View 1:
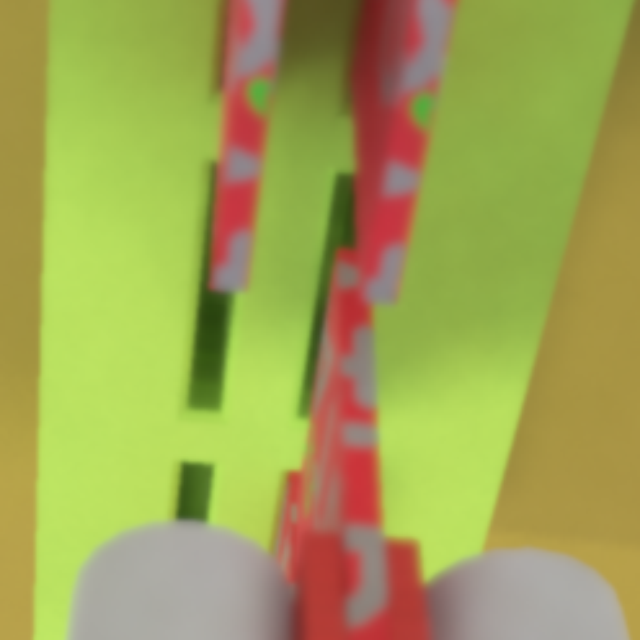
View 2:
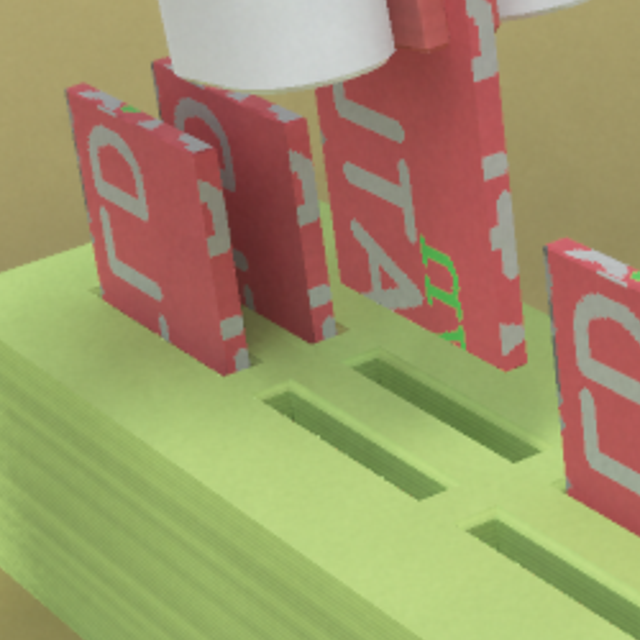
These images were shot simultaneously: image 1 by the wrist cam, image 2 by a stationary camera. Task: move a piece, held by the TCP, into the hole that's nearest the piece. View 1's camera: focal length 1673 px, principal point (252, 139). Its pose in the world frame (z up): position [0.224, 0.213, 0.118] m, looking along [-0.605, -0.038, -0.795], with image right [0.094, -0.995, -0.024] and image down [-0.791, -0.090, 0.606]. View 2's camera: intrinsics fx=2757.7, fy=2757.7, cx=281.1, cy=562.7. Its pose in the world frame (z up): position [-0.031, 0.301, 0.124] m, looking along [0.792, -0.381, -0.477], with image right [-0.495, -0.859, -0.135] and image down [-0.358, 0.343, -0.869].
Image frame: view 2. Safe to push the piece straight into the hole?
Yes. It's lined up and straight, so slide it straight in.
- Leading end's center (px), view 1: (331, 377)
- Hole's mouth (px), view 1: (333, 309)
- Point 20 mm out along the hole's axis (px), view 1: (337, 526)
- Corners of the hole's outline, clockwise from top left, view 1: (335, 177), (375, 180), (331, 427), (296, 424)
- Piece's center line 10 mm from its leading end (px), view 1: (333, 488)
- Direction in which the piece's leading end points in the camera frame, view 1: [0.02, -0.61, 0.80]
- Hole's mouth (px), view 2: (443, 401)
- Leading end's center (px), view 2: (430, 323)
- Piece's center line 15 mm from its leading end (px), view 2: (409, 143)
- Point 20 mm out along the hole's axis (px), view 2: (415, 166)
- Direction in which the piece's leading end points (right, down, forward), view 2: [0.13, 0.87, 0.48]
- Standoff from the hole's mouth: 7 mm
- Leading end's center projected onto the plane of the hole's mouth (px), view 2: (439, 402)
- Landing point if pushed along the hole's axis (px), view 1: (329, 309)

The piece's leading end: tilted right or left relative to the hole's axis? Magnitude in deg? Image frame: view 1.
0°

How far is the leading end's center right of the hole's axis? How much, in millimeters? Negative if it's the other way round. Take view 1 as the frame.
0
